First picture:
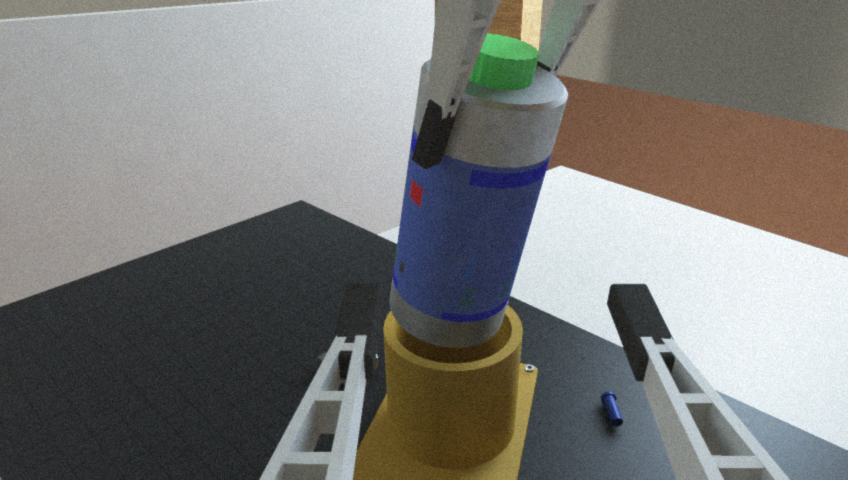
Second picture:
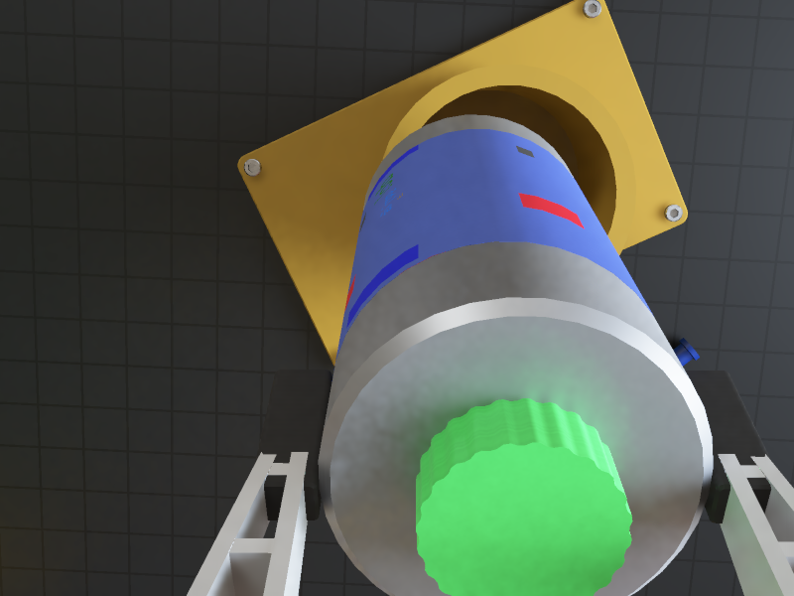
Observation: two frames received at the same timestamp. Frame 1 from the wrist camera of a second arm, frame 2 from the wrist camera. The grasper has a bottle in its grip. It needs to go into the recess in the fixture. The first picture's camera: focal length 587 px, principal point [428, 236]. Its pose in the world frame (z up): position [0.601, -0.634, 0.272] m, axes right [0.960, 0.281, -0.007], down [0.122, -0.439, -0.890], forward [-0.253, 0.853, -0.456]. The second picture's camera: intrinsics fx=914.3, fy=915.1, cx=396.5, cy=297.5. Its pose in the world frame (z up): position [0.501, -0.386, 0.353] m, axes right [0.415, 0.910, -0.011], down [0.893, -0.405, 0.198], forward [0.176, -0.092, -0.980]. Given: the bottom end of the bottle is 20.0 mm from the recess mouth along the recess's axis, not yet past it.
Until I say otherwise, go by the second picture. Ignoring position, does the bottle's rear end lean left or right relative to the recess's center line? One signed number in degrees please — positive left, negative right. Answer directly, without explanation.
0.6

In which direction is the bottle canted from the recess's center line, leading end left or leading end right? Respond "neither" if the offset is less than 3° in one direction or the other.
neither

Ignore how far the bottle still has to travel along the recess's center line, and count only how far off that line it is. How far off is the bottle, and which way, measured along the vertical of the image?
4.7 mm toward the bottom

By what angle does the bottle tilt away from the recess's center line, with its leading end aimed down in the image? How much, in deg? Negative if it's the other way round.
-11.7

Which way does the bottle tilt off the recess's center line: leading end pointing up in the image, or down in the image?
Up

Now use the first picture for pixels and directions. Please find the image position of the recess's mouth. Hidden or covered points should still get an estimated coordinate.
[452, 325]

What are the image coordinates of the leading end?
[446, 308]

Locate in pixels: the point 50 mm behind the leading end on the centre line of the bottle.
[462, 231]

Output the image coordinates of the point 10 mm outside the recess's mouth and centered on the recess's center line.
[453, 310]

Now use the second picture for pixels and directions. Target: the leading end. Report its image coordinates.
[470, 220]

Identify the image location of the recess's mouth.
[506, 197]

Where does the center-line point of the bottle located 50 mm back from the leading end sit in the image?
[482, 289]

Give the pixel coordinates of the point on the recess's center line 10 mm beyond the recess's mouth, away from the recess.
[509, 200]

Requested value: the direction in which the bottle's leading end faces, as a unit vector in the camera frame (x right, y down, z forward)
[0.02, -0.39, 0.92]

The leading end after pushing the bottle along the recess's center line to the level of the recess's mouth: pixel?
[466, 213]

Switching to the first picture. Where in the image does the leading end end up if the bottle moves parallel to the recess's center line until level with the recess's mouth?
[445, 338]
